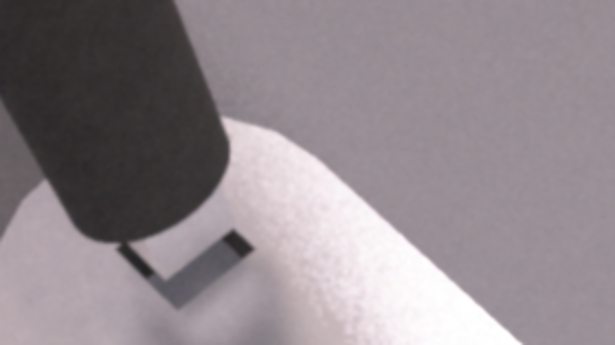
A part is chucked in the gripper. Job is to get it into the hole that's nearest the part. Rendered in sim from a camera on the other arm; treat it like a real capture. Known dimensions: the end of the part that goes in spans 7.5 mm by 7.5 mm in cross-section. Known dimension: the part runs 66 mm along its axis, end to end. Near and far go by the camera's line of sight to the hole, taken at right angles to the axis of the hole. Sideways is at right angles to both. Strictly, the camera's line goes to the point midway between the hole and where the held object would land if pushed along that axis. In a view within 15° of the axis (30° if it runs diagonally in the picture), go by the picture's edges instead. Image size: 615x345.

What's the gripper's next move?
It's lined up and straight, so push it straight in.
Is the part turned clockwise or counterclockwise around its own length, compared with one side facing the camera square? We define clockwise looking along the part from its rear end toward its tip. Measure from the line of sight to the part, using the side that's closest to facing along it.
counterclockwise
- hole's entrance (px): (185, 249)
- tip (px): (173, 226)
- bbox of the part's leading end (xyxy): [109, 172, 238, 282]
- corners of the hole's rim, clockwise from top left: (114, 249), (193, 188), (256, 249), (177, 311)
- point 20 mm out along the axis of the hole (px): (114, 101)
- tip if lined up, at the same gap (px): (175, 229)
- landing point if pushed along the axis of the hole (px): (183, 246)
